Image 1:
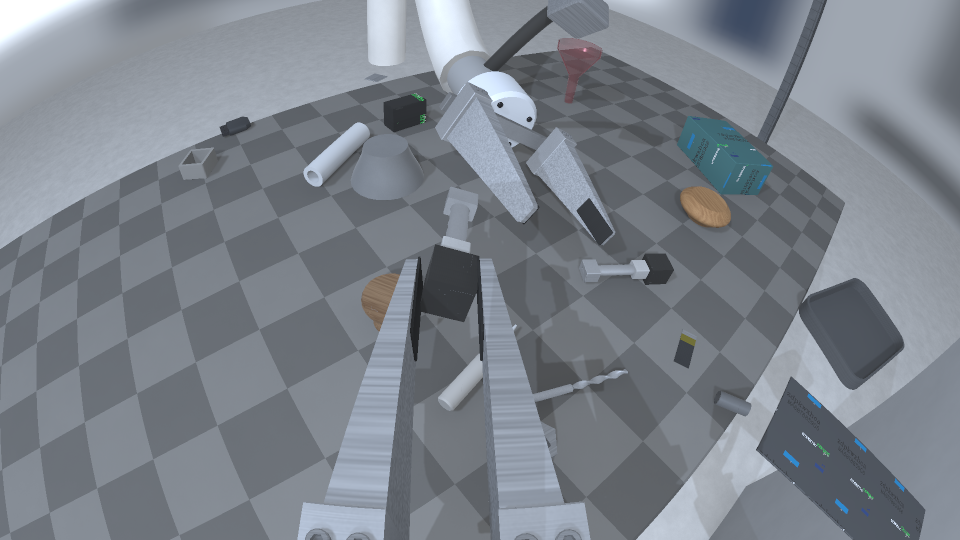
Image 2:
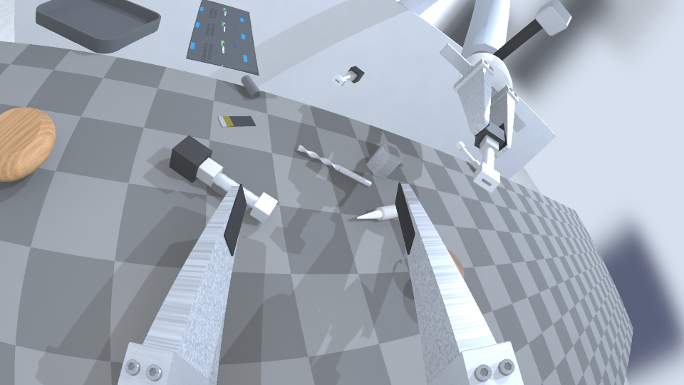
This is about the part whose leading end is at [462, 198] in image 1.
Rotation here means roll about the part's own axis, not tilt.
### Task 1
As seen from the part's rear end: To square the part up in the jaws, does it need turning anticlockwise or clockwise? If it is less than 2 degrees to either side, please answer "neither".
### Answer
anticlockwise

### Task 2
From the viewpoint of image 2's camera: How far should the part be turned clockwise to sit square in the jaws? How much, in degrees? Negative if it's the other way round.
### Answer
+16

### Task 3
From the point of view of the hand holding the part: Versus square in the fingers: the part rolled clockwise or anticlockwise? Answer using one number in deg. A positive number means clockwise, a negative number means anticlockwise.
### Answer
+16
